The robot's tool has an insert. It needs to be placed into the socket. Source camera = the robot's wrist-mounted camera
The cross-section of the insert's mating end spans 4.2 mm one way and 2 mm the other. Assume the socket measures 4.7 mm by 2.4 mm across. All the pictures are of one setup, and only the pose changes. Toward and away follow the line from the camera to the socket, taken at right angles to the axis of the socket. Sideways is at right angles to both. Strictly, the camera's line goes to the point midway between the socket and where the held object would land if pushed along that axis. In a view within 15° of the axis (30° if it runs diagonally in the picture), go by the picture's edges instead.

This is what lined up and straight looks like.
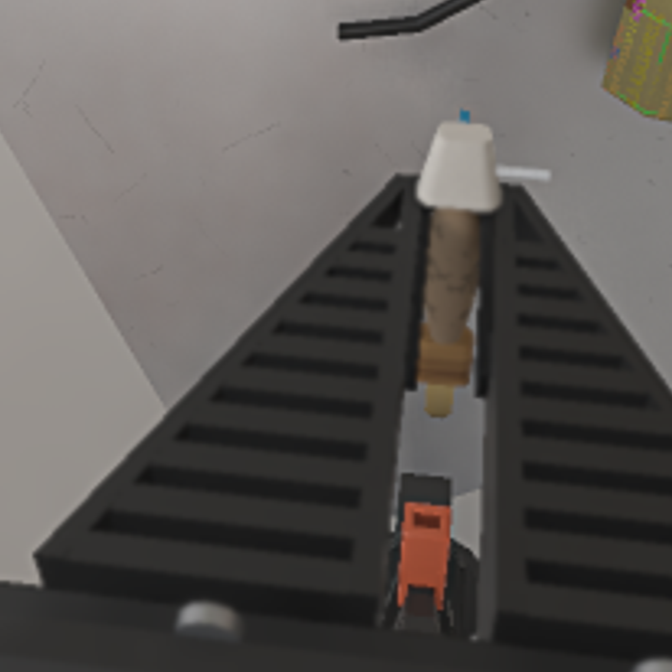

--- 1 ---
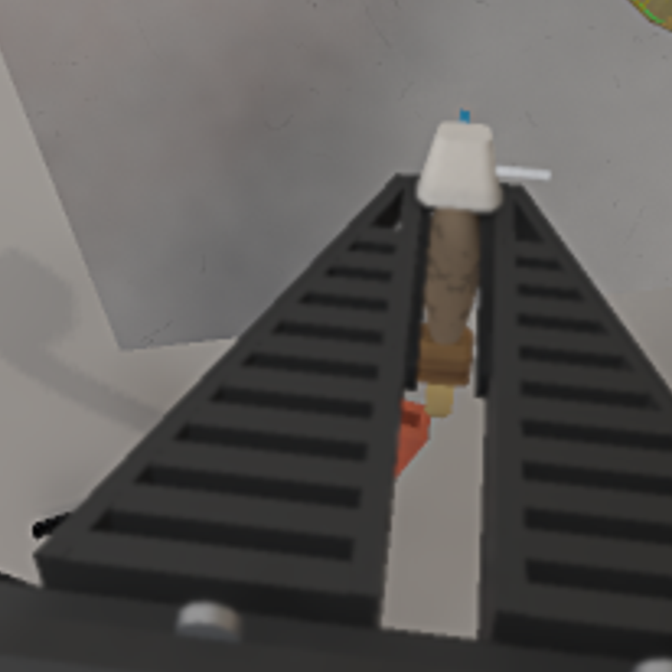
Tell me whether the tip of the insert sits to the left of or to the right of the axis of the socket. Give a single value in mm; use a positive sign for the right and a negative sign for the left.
+2.5
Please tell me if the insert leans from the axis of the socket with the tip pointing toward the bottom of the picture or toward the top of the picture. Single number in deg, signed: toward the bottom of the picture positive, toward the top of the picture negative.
+12
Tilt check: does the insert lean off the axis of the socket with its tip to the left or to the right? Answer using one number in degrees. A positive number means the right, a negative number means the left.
+15
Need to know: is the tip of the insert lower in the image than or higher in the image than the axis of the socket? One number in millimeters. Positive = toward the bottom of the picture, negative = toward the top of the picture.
+2.6
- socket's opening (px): x=407, y=417
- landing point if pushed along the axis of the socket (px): x=421, y=434

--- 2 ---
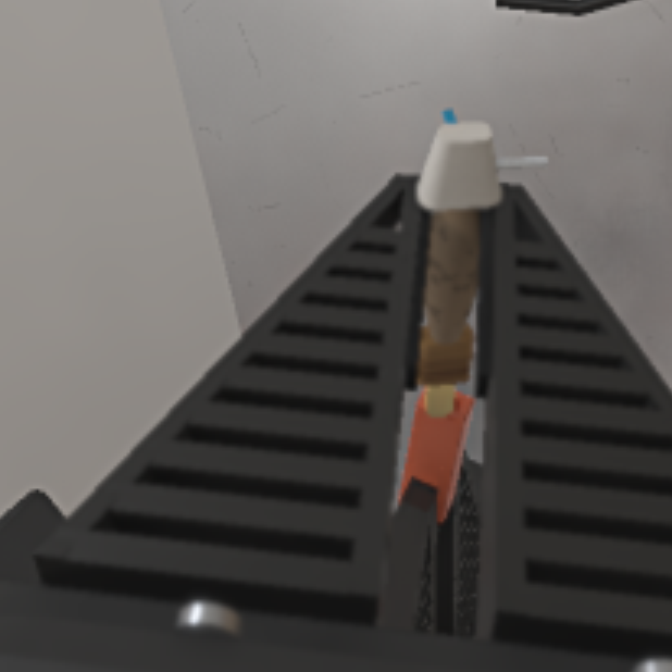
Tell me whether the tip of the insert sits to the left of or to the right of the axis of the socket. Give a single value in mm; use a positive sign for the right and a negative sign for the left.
-0.8
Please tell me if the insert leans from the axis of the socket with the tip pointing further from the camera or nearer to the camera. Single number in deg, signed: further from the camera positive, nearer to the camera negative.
+8
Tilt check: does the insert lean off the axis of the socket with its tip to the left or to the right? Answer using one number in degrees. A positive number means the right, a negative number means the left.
+4
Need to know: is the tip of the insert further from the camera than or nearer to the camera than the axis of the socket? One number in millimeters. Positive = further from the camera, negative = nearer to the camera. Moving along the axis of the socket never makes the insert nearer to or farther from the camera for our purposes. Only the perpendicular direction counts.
-3.6
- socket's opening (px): x=446, y=400
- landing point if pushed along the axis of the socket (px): x=437, y=416

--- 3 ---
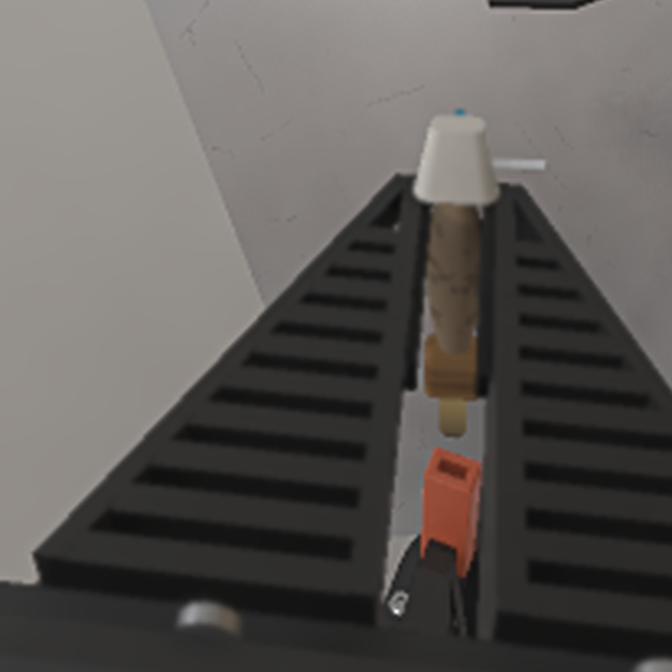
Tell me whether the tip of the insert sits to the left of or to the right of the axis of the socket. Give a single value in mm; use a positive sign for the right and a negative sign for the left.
-0.5
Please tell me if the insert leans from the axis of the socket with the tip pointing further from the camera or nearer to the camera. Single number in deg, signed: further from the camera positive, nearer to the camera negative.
-2
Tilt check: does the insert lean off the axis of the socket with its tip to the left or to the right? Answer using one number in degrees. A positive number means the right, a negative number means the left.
+2
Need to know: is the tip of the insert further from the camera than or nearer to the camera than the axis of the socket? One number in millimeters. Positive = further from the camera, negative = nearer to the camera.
-2.4
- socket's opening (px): x=453, y=468
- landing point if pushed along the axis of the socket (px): x=449, y=481

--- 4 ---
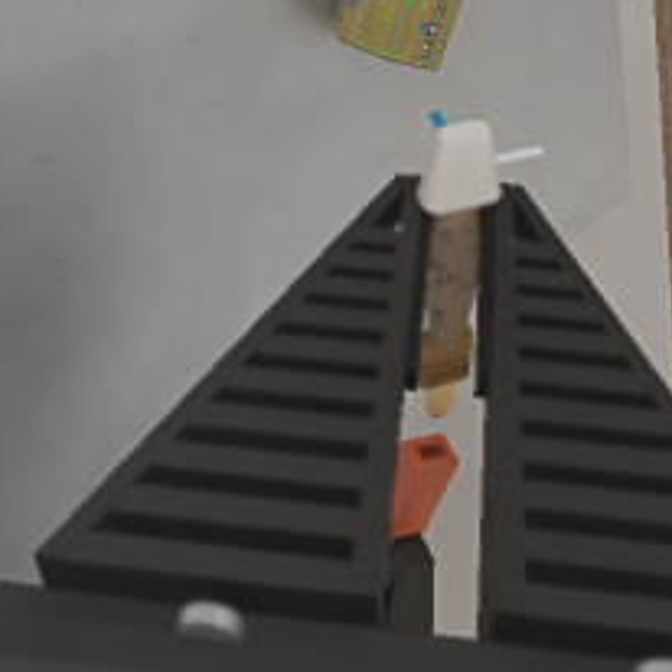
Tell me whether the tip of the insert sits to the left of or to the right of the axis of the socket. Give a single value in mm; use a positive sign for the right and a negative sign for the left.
-1.5
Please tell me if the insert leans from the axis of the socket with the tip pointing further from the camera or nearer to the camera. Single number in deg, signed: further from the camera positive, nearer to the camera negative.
+15
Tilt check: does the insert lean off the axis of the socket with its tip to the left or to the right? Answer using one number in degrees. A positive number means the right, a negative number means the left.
+12
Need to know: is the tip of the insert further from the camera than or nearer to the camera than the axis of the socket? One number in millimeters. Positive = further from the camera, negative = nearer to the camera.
+1.3
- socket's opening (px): x=431, y=450
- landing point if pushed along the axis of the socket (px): x=426, y=439

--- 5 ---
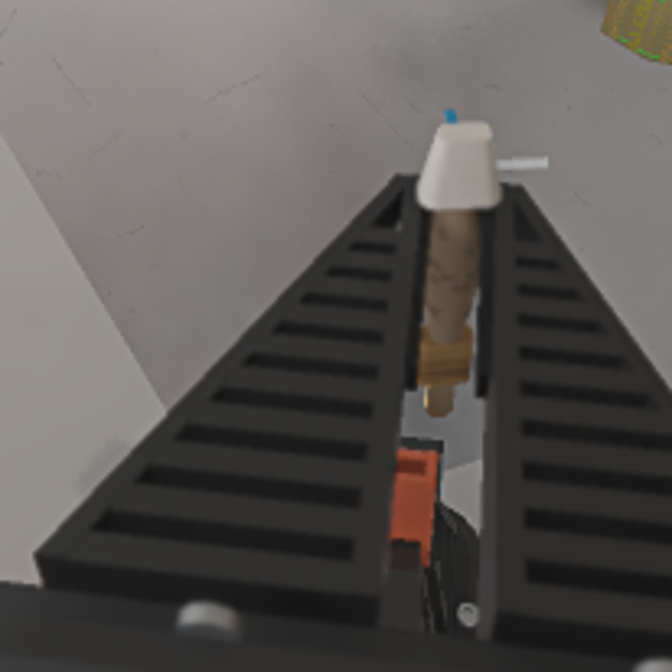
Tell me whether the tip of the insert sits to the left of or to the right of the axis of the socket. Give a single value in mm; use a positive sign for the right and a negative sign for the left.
+3.4
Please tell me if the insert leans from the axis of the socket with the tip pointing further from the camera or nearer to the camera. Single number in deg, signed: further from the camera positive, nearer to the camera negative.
0
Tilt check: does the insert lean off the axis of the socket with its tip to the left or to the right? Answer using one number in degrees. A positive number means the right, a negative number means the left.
0
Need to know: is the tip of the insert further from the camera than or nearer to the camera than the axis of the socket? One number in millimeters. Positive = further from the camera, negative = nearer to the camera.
+3.3
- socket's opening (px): x=411, y=465
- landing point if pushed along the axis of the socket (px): x=434, y=449

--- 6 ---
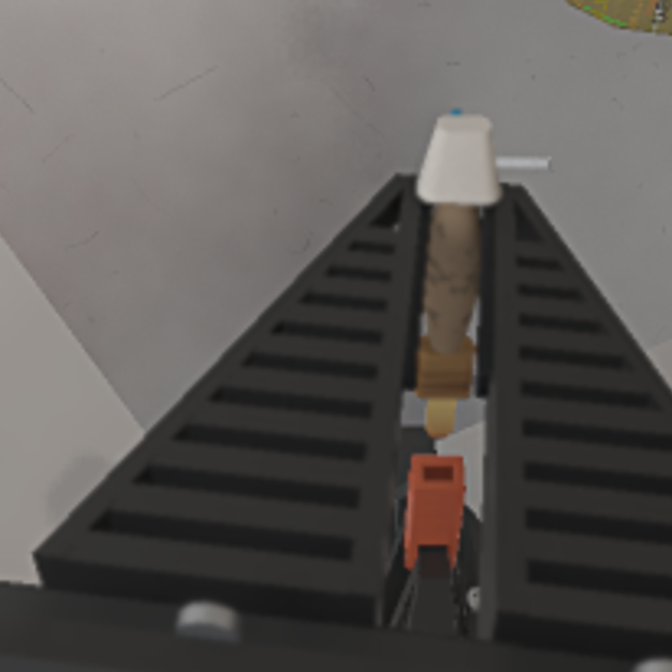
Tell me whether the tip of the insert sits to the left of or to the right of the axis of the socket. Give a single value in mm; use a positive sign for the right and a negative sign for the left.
-0.6
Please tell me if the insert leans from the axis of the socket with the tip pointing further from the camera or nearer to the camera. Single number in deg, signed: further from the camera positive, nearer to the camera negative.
-7
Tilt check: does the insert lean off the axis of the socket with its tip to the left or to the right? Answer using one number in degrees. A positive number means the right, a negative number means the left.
+1
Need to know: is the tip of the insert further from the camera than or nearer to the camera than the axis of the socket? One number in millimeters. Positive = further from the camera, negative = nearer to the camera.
+2.8
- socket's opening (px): x=438, y=472
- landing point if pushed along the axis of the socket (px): x=436, y=455

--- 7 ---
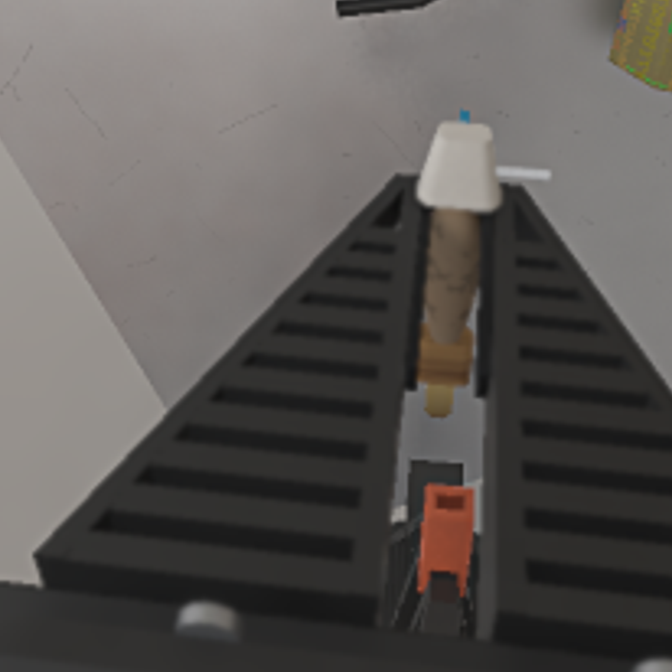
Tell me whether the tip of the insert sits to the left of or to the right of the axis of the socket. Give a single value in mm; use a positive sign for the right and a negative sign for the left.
-3.6
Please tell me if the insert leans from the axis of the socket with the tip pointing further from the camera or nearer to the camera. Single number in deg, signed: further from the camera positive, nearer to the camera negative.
0
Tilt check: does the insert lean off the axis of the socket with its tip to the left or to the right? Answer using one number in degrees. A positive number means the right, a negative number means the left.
0
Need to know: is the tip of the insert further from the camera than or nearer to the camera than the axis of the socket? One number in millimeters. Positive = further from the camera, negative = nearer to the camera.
+2.1
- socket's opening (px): x=450, y=501
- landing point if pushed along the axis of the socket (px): x=430, y=486
